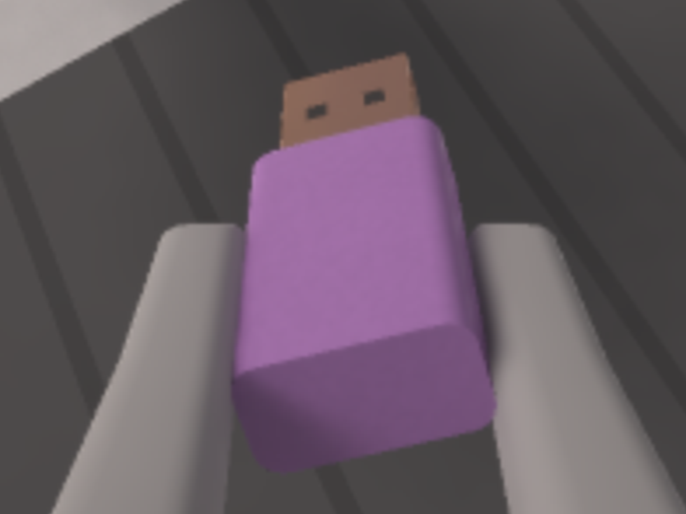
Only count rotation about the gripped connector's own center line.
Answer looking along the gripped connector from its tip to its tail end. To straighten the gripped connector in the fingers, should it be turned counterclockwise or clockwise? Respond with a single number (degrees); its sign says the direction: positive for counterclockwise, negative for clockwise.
16
